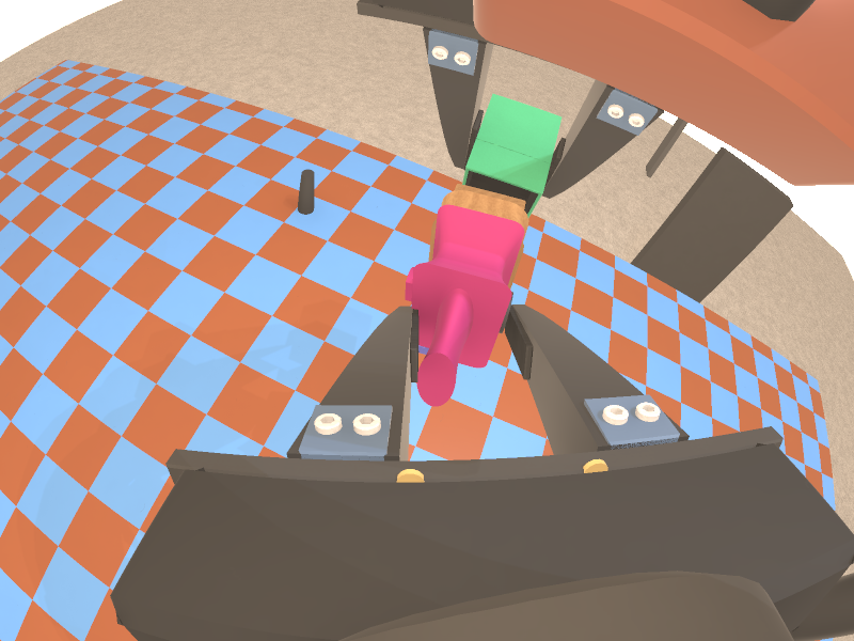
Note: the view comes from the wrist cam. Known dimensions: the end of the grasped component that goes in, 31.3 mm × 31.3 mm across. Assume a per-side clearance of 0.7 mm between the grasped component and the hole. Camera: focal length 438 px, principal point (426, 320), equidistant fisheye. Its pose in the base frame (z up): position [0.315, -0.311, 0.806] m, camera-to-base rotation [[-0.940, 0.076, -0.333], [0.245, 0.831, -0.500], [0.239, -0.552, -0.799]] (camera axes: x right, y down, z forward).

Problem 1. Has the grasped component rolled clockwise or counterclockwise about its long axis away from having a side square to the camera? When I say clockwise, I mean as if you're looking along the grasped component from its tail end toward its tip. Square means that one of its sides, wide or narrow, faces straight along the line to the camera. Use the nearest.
counterclockwise

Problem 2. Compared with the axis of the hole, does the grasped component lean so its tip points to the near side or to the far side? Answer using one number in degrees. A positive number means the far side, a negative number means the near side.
22

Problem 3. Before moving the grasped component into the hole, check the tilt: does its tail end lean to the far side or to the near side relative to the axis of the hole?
near side

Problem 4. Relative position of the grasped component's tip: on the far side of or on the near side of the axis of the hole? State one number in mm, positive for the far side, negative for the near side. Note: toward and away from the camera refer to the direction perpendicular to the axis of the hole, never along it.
-6.2

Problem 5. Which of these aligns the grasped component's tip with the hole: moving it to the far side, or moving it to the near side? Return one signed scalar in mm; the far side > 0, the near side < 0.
6.2

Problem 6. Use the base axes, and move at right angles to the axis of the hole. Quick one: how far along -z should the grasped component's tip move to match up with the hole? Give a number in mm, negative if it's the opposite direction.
5.4

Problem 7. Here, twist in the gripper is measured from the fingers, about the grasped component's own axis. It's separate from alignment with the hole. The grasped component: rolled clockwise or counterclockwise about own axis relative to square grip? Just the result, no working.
clockwise

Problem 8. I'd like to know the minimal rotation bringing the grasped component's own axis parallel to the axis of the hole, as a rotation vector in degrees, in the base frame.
[-19, 11, 1]

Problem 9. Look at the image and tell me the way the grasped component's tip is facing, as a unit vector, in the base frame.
[-0.50, -0.86, 0.06]

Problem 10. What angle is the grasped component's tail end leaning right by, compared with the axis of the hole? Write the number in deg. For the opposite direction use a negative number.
1

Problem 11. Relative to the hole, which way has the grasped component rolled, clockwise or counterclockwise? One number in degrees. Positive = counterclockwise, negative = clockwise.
5
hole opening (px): (497, 198)
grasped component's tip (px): (486, 216)
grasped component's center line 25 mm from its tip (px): (475, 252)
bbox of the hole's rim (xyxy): [462, 171, 537, 223]
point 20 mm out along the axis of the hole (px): (486, 233)
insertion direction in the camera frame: [0.32, -0.92, 0.21]
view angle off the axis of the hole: 60°
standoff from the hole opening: 14.3 mm
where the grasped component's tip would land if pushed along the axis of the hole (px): (494, 191)
